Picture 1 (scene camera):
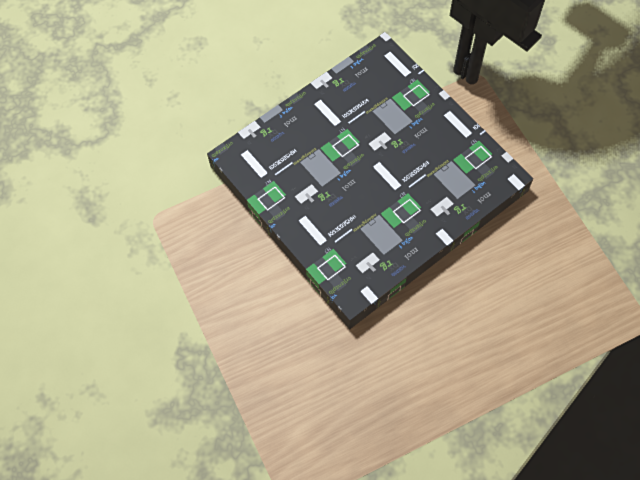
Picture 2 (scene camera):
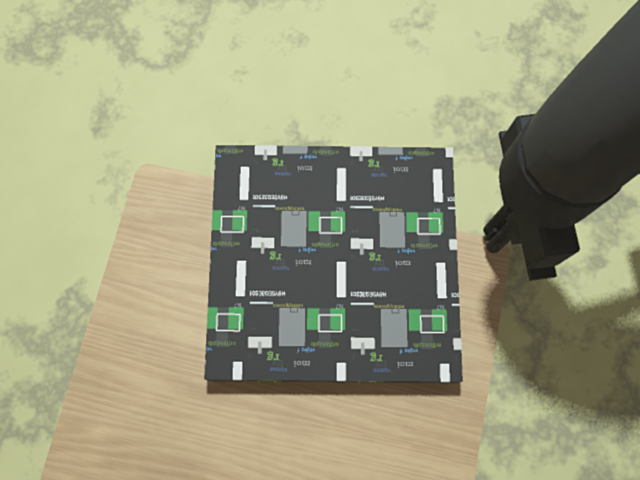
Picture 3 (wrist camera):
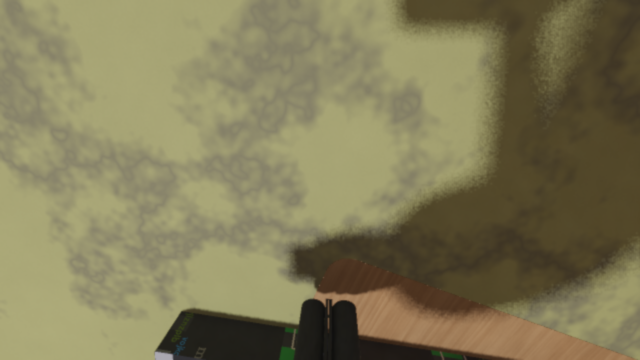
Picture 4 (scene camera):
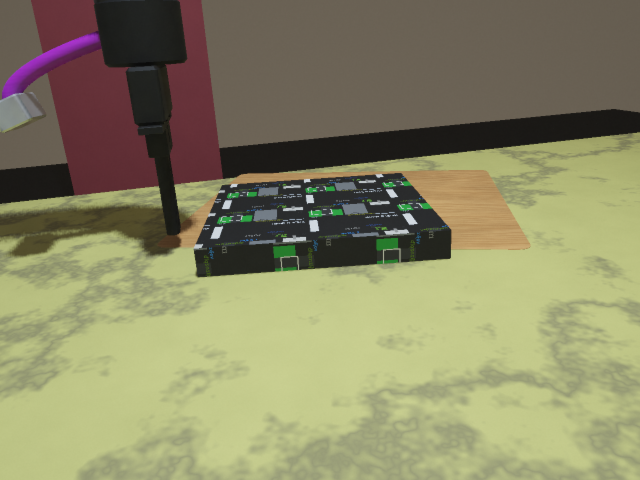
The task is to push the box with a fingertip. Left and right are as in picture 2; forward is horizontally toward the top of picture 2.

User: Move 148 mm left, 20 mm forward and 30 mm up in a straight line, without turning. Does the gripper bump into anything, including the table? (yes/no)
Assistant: yes
